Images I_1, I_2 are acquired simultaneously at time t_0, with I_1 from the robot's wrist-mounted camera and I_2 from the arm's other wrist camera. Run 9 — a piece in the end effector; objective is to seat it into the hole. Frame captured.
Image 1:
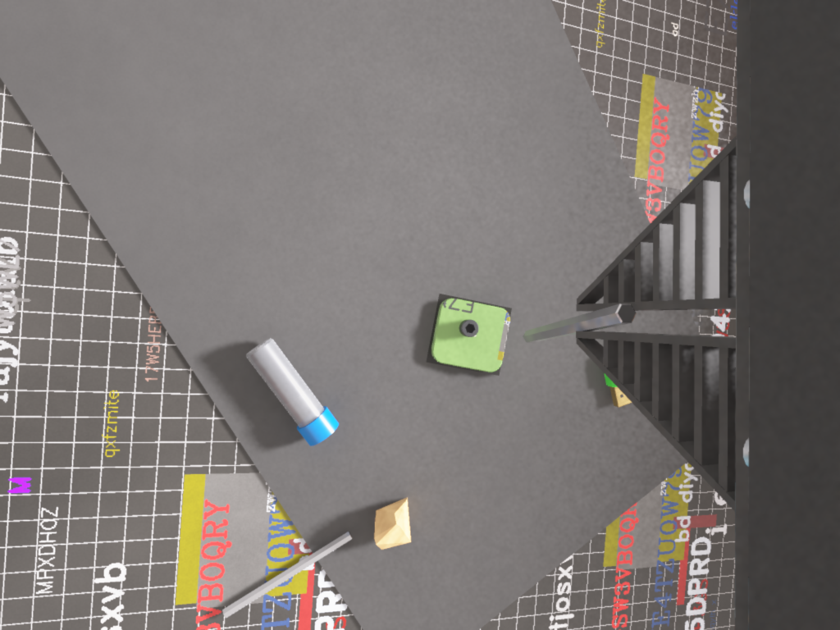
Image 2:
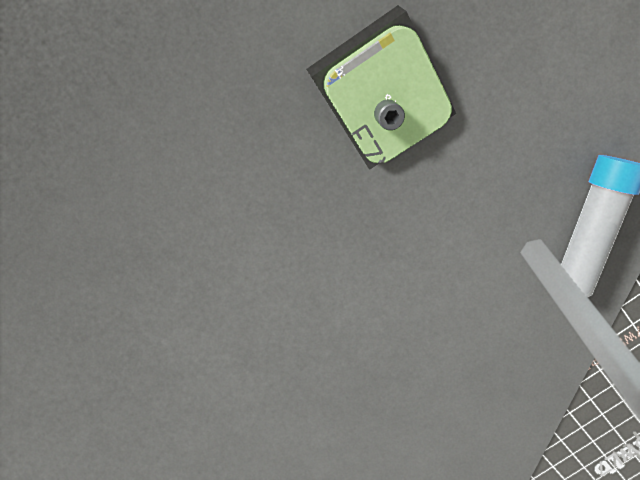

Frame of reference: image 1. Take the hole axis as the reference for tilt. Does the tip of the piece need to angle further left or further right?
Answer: Further left
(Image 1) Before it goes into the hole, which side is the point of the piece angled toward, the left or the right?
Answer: It's angled toward the right.
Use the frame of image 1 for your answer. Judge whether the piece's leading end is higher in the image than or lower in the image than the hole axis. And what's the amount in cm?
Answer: 0.00 cm
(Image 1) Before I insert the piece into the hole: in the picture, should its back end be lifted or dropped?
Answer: Dropped
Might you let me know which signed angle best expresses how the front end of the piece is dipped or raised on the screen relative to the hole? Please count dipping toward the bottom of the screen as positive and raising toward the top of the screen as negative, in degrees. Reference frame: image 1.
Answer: +7°
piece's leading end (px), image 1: (529, 336)
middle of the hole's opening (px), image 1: (470, 328)
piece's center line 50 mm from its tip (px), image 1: (596, 320)
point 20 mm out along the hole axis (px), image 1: (480, 329)
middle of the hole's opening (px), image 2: (392, 117)
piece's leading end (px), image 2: (532, 248)
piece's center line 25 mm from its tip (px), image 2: (621, 365)
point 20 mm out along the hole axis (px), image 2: (411, 135)
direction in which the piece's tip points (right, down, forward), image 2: [-0.08, -0.56, 0.82]
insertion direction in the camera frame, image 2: [-0.14, -0.47, 0.87]
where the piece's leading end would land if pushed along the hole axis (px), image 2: (392, 117)
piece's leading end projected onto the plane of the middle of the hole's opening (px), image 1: (470, 328)
